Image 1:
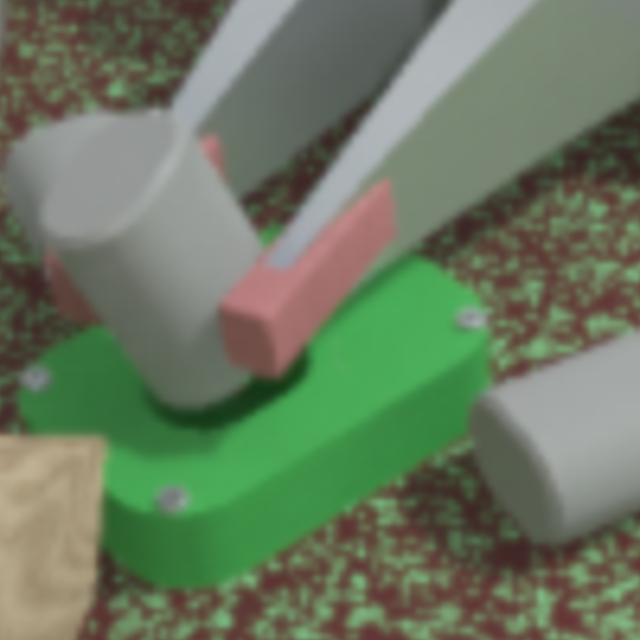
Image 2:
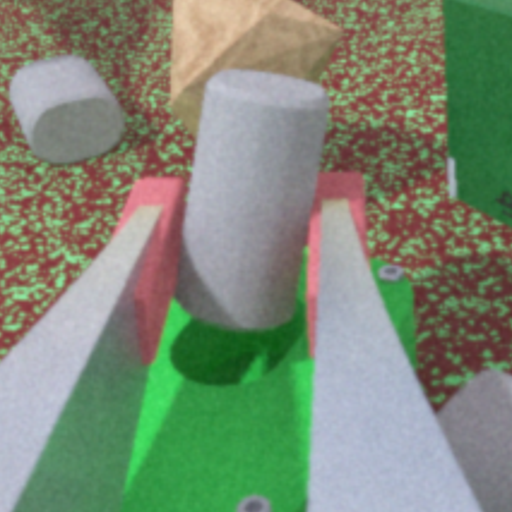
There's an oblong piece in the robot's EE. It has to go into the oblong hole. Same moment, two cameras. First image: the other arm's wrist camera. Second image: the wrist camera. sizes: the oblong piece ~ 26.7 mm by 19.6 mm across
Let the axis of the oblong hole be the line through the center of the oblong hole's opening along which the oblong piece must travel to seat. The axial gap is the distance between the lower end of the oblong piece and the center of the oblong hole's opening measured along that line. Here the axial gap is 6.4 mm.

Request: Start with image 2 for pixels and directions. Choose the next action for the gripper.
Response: Swing the oblong piece's top 16 degrees left and 12 degrees closer to the camera, pivoting on its lower end. Roll it 21 degrees clockwise, as seen from its top. Then slide it straight in.
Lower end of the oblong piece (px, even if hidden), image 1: (224, 342)
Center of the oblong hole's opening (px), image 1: (227, 374)
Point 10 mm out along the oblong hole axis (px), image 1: (220, 324)
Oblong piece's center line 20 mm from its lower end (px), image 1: (163, 253)
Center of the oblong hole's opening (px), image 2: (239, 332)
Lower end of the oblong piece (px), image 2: (234, 301)
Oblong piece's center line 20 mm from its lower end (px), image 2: (253, 184)
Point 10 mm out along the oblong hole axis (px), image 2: (233, 281)
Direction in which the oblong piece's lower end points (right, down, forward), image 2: [-0.16, 0.98, 0.12]
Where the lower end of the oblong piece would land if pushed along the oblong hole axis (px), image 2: (238, 333)
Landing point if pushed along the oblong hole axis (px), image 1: (229, 374)
